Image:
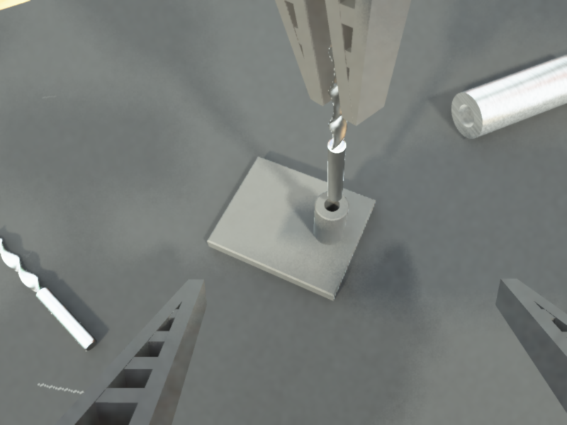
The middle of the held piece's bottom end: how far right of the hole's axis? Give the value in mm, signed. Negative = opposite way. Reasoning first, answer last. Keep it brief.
Leading end at [334, 195], hole at [332, 204]
Gap along the axis ≈ 4.5 mm
Pushed straight in, it lands at [334, 202]
Its miss has a component of 1.8 px right
Scale that way ≈ 3.18 px/mm
Offset = 1.8 / 3.18 = 0.6 mm
Answer: 0.6
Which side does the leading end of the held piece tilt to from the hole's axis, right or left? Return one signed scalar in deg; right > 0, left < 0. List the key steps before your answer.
Leading end at [334, 195]
30 mm back along its center line: [337, 139]
If it were straight, that would be at [342, 134]
The difference has a component of 5.2 px left
At about 4.06 px/mm, that's 5.2 / 4.06 = 1.3 mm
Its upper end leans asin(1.3 / 30) = 2° that way, so its leading end points right
Answer: 2
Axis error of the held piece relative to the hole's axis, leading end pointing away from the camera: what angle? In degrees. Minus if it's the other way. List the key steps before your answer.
If it were straight, the held piece would be seen about 31° from end-on
It's seen about 28° from end-on
Its upper end leans 31 - 28 = 3° toward the camera, so its leading end points away from the camera
Answer: 3
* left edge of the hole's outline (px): [324, 203]
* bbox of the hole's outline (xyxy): [324, 198, 339, 211]
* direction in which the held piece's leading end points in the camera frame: [0.09, 0.43, 0.90]
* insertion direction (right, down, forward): [0.04, 0.47, 0.88]
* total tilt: 4°
